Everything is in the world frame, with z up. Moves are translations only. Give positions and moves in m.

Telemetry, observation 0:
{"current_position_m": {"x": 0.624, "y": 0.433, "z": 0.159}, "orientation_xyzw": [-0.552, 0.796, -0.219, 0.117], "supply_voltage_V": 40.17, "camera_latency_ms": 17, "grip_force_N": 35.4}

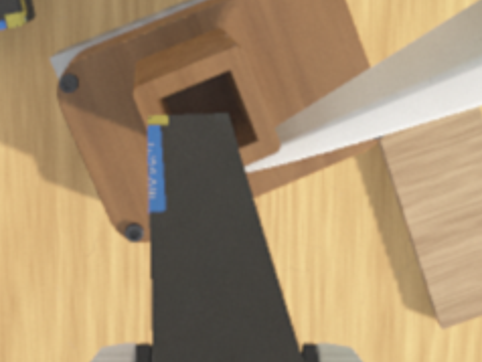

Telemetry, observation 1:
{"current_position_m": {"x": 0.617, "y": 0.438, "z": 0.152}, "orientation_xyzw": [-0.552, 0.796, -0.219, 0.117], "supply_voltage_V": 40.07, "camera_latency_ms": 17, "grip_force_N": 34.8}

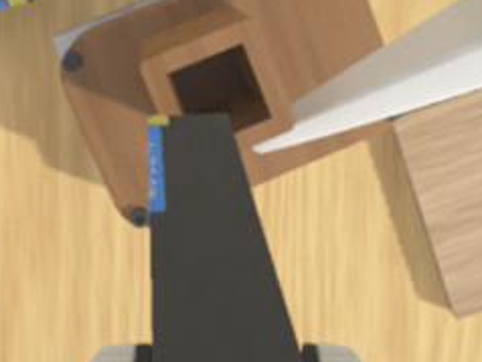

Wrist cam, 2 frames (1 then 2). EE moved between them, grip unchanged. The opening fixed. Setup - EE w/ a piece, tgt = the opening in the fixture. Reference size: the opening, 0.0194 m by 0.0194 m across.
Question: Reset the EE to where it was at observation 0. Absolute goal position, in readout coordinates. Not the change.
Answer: {"x": 0.624, "y": 0.433, "z": 0.159}
